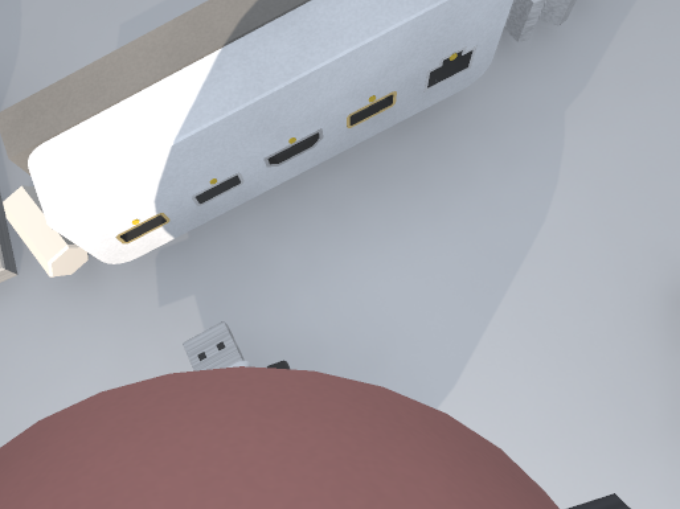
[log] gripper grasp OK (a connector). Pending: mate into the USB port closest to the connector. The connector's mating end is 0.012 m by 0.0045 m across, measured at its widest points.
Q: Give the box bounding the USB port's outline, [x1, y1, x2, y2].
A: [118, 214, 167, 242]

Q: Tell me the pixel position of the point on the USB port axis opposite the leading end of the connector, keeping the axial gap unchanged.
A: (187, 334)

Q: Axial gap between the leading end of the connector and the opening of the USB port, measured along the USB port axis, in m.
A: 0.0318 m

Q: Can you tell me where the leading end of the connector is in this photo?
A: (205, 334)

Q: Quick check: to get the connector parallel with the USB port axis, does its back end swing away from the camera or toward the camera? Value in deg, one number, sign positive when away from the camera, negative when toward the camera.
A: 6

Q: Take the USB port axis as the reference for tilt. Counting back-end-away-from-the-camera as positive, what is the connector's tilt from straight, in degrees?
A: -6 degrees

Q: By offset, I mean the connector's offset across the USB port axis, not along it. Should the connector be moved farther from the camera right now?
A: No

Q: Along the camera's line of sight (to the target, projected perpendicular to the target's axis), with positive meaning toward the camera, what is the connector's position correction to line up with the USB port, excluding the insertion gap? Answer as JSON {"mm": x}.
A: {"mm": 5.9}

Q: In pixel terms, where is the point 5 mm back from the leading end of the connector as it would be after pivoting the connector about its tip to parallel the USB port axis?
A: (212, 351)

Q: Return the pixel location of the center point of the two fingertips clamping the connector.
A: (244, 408)

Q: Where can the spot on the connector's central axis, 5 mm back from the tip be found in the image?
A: (213, 350)

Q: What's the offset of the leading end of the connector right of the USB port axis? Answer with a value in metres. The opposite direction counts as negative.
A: 0.0041

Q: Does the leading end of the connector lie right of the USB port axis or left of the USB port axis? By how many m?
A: right, 0.0041 m
